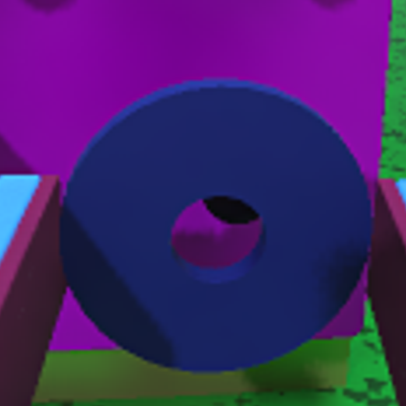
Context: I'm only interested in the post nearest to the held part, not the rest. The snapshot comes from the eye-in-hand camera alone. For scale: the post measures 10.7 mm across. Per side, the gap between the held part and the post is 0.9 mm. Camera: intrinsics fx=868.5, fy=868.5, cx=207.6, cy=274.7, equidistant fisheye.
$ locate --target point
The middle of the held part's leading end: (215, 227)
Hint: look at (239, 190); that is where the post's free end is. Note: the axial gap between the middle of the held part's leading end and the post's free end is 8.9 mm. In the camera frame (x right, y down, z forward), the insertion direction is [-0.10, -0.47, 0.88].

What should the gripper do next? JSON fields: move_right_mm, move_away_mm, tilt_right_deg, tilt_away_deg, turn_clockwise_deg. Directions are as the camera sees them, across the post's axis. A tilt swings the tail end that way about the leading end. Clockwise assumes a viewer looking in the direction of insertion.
{"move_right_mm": 4.6, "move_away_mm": -0.2, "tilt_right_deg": 0, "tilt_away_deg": 0, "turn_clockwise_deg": 0}
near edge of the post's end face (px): (229, 157)
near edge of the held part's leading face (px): (170, 85)
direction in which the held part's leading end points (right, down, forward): [-0.10, -0.47, 0.88]
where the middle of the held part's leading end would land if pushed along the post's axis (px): (208, 201)
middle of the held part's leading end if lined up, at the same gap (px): (248, 216)
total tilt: 0 deg
